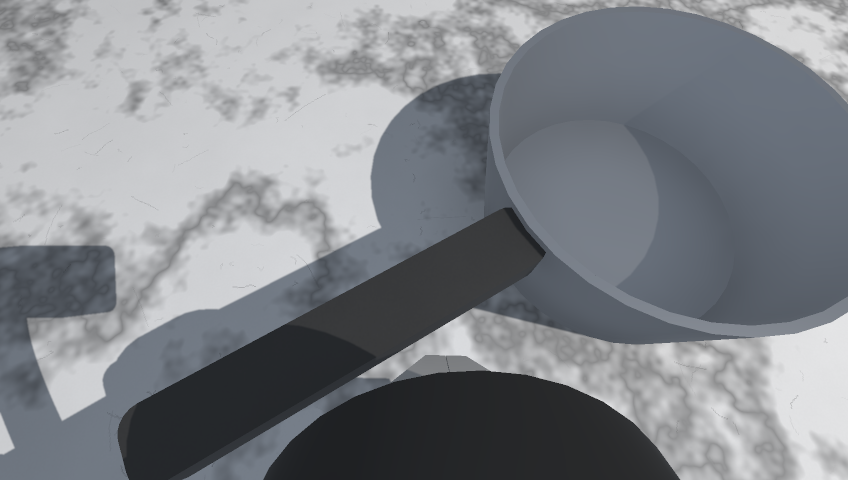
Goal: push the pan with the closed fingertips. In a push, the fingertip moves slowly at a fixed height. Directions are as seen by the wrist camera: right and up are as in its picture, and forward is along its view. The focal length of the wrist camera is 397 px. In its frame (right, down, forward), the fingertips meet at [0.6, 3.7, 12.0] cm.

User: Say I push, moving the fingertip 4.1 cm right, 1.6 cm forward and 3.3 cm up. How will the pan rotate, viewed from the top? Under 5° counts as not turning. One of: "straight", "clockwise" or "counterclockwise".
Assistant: straight
